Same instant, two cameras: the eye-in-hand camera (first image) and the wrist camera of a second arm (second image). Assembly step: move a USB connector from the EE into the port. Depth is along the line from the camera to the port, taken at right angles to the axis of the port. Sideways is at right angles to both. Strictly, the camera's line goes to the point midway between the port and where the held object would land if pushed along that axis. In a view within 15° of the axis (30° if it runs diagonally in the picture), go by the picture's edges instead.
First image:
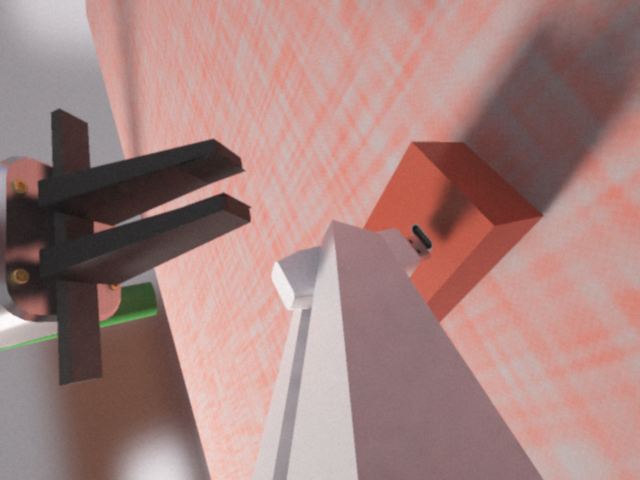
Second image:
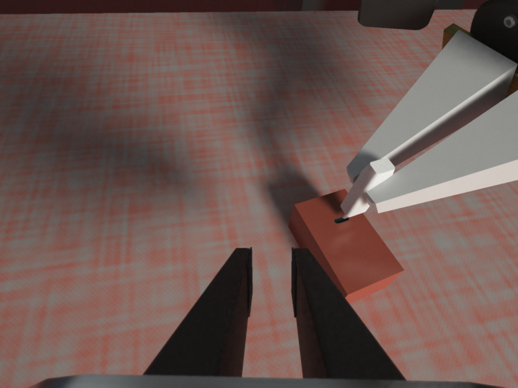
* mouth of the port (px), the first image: [421, 237]
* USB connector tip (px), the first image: [421, 246]
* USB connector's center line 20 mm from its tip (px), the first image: [363, 263]
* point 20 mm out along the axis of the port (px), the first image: [367, 247]
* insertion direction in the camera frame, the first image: [0.82, -0.15, 0.56]
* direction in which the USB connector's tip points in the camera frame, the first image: [0.84, -0.20, 0.51]
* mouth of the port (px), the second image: [341, 219]
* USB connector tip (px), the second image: [348, 215]
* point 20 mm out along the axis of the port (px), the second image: [353, 197]
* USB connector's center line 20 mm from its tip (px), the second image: [362, 194]
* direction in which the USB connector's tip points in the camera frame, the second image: [-0.10, 0.55, 0.83]
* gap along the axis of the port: 2.8 mm
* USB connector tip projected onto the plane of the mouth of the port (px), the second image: [346, 218]
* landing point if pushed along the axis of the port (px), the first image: [428, 245]
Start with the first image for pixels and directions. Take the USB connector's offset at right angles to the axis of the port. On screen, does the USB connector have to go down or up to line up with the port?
Up
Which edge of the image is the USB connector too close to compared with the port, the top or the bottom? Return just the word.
bottom
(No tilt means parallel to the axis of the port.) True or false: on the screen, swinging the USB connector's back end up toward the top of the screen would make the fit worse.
False
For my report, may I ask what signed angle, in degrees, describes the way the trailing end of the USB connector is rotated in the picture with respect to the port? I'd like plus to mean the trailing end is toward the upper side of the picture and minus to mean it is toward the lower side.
-2°
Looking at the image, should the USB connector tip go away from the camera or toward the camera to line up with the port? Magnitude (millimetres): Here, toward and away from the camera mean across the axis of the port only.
1.7 mm away
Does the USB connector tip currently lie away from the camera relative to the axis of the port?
no
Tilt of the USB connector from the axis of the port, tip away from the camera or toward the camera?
toward
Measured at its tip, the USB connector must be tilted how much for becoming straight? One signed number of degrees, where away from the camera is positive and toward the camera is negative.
+4°
